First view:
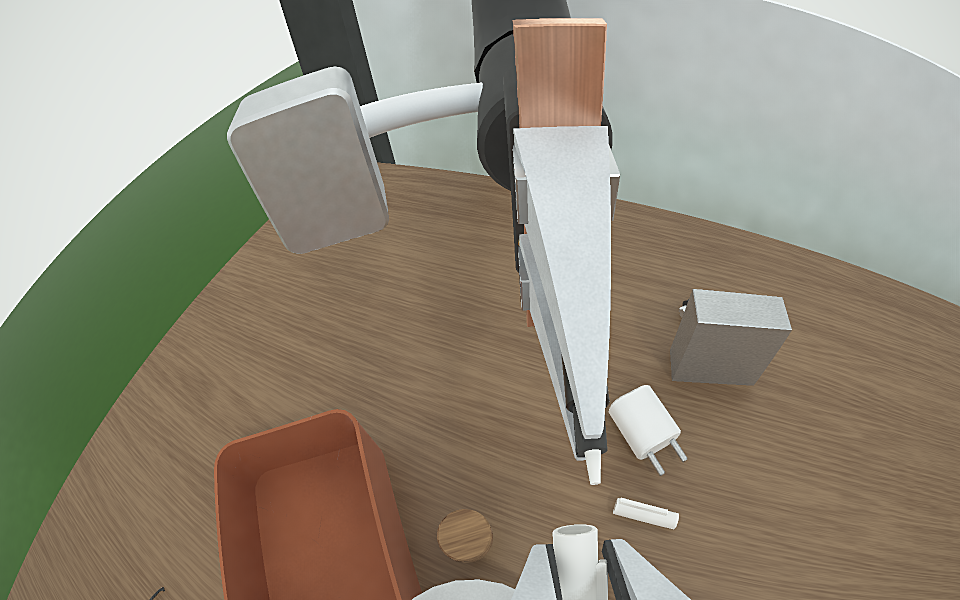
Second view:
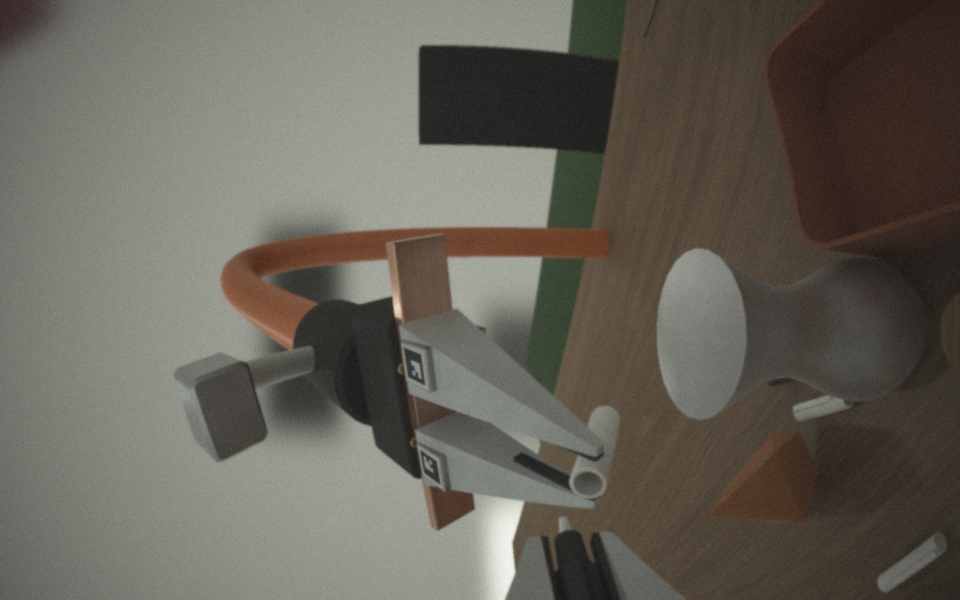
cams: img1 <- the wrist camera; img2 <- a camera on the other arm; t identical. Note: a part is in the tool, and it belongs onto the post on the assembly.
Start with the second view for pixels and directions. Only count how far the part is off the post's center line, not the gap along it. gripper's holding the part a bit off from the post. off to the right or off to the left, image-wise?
to the right
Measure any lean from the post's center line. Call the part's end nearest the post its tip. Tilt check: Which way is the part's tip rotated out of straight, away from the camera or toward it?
The tip is rotated 9° toward the camera.
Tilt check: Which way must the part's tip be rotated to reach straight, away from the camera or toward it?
The tip must be rotated 9° away from the camera.
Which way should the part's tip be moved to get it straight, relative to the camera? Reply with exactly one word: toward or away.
away
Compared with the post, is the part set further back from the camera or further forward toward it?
Further forward
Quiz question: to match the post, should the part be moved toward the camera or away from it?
Away from it
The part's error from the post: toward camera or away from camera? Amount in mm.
Toward camera, 1.5 mm.
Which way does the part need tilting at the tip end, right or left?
Right
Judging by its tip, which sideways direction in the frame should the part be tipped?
Right
